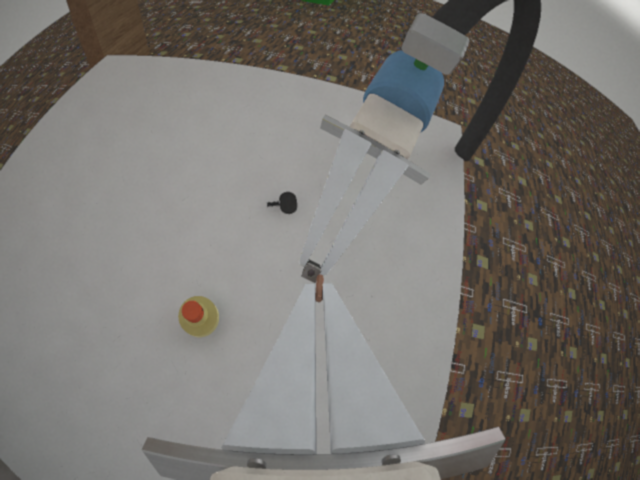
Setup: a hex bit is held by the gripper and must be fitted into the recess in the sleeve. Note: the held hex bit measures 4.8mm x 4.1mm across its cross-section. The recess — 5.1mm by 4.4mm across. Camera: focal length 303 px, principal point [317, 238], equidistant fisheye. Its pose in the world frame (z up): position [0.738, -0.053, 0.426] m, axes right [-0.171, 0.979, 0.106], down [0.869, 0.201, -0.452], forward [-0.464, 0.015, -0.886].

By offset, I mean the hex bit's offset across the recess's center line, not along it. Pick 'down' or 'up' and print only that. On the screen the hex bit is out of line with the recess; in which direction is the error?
down

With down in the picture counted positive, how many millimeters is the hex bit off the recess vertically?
2 mm

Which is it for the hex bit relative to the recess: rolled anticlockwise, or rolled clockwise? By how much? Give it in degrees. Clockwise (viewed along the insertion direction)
Unclear from this view: probably between 3 degrees clockwise and 30 degrees anticlockwise. I'd look again from closer, or from another side.

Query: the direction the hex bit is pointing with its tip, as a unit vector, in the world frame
[-0.69, 0.00, -0.72]

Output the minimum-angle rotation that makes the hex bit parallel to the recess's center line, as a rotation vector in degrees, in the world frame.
[0, -15, 0]

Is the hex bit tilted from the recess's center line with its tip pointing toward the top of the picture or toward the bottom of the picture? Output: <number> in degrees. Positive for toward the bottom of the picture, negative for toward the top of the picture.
-15

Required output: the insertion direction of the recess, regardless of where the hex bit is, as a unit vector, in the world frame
[-0.48, 0.00, -0.88]

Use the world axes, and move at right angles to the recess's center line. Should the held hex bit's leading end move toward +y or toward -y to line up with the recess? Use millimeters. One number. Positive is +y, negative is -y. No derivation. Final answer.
-6

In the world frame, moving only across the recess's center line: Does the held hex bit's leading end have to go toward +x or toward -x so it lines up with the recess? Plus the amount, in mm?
-x, 1 mm
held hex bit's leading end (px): [320, 277]
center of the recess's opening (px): [311, 273]
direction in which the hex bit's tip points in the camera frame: [0.04, -0.27, 0.96]

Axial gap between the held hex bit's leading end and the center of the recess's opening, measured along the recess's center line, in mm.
Can't tell exactly from nearly end-on: about 0 to 16 mm. A look from the side would settle it.
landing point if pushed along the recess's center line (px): [320, 277]
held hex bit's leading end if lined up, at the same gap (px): [311, 273]
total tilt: 15 degrees
